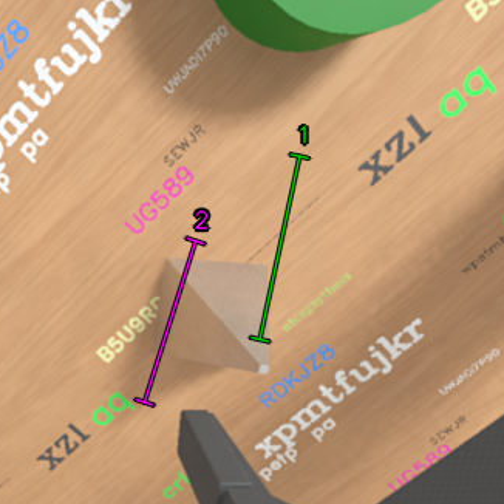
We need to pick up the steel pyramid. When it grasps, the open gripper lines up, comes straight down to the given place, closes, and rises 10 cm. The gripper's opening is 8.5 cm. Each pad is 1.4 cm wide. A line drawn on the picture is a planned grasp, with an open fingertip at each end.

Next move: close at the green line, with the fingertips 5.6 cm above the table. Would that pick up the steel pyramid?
No
